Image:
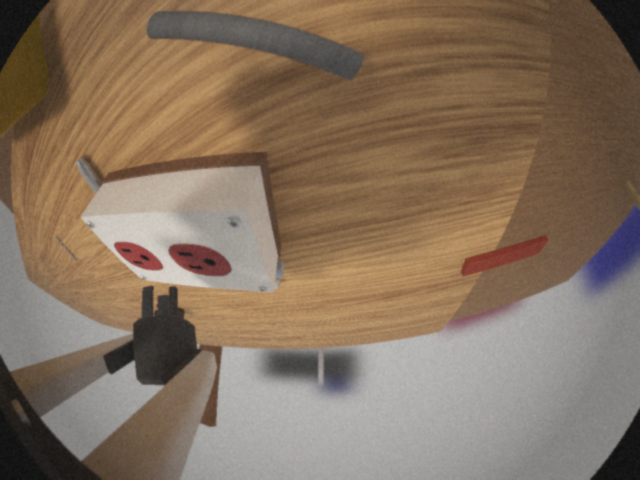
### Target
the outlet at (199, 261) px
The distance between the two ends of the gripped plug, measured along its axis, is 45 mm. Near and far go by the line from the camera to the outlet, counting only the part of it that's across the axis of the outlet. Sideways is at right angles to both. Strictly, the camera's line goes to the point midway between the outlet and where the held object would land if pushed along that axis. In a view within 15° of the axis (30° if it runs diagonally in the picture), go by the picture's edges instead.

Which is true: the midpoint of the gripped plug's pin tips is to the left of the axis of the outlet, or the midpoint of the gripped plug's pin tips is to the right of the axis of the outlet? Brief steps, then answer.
Leading end at (163, 289), outlet at (199, 261)
Gap along the axis ≈ 16.8 mm
Pushed straight in, it lands at (173, 259)
Its miss has a component of 25.4 px to the left
Scale that way ≈ 1.92 px/mm
Offset = 25.4 / 1.92 = 13.2 mm
Answer: left
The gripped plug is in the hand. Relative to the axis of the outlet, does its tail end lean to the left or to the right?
right
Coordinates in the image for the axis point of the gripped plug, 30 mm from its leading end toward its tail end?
(165, 352)
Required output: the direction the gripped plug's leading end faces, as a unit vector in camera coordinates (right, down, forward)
[-0.26, -0.83, 0.49]
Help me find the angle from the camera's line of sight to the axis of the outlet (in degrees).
65 degrees
